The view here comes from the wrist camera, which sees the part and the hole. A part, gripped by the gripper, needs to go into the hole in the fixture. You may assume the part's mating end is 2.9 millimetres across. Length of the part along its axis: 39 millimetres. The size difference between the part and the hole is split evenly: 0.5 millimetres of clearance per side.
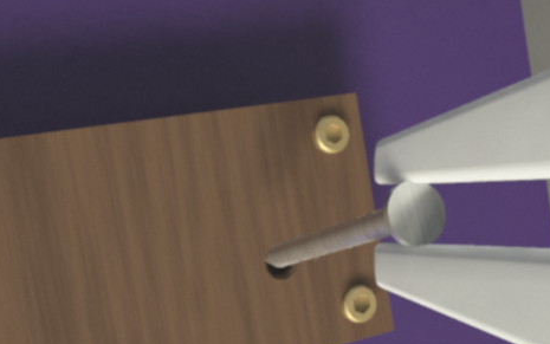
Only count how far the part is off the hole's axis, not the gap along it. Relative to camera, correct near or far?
Far

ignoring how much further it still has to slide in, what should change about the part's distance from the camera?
make it farther

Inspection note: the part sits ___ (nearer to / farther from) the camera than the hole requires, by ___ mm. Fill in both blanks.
Nearer to, 5.7 mm

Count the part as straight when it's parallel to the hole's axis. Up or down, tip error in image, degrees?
Down 9°

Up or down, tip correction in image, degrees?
Up 9°

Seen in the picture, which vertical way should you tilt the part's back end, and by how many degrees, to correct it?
Down, 9°
